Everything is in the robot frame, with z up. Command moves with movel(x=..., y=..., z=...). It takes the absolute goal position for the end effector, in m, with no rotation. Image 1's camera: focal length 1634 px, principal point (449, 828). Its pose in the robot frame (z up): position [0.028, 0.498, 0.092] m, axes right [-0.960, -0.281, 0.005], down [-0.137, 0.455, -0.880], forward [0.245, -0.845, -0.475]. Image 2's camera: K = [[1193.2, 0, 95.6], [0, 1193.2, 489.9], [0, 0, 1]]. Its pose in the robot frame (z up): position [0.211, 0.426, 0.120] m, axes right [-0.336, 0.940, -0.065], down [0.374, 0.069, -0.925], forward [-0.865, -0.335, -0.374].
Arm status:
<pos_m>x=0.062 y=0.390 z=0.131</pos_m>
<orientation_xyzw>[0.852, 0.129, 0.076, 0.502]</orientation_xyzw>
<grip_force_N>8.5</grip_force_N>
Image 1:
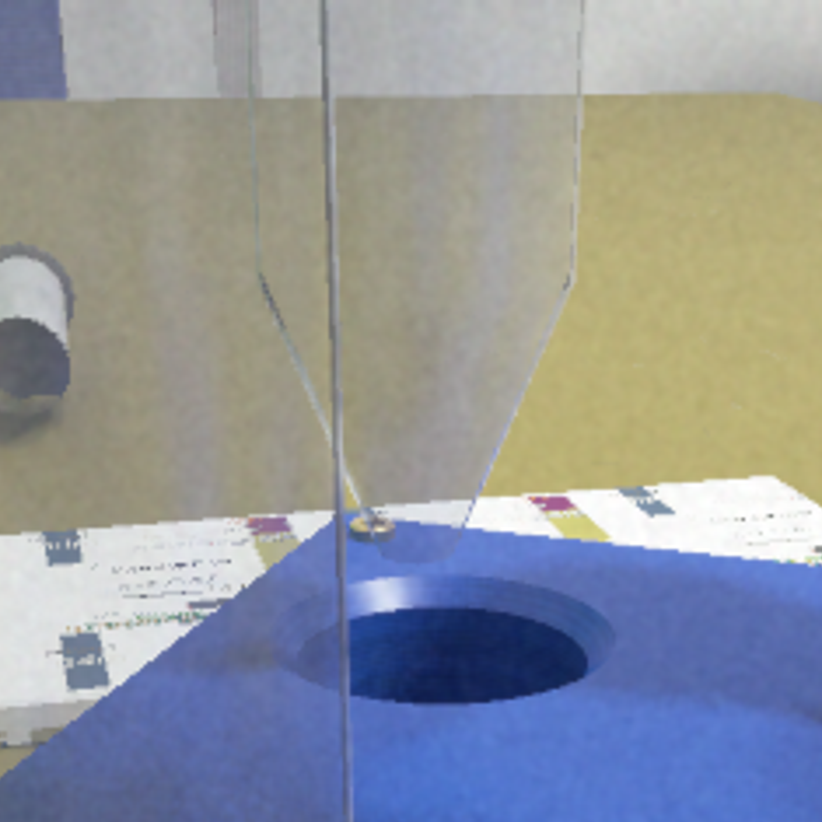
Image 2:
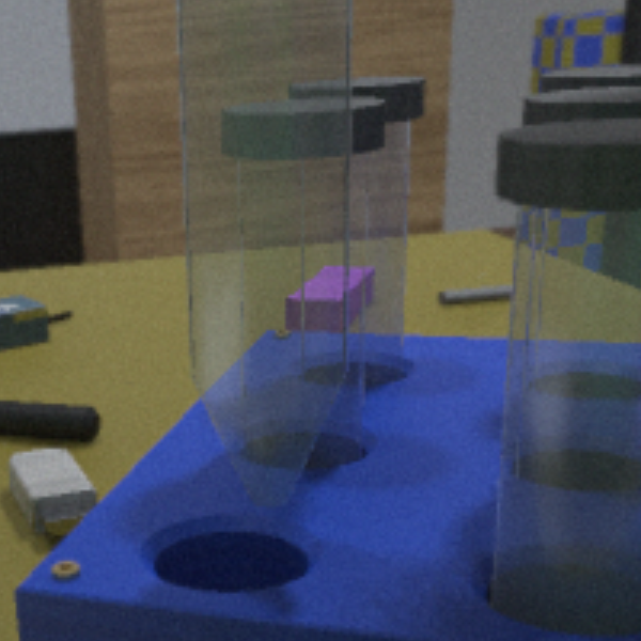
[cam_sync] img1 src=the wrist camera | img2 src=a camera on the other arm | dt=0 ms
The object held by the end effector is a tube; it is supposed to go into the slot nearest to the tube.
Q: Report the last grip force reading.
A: 8.5 N
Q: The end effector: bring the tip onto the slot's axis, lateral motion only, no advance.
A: movel(x=0.062, y=0.384, z=0.131)
